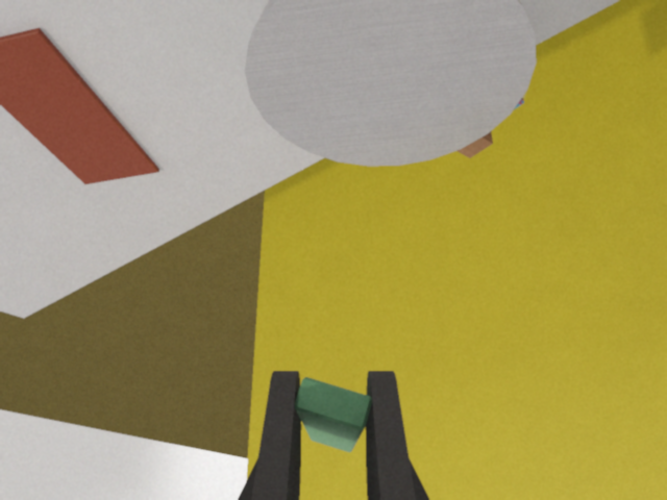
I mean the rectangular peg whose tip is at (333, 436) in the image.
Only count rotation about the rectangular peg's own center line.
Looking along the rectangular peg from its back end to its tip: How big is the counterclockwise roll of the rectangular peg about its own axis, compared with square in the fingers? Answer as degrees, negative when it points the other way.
-17

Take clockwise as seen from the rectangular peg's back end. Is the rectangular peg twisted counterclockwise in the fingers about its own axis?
No

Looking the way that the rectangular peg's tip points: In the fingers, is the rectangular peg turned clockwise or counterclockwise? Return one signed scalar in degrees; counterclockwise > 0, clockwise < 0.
-17
